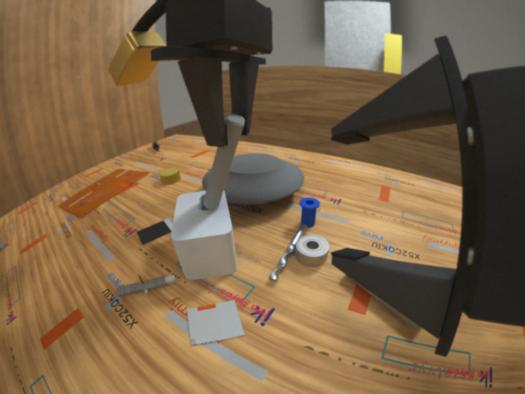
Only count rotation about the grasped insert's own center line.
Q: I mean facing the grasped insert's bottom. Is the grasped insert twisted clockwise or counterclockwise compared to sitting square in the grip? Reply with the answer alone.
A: clockwise
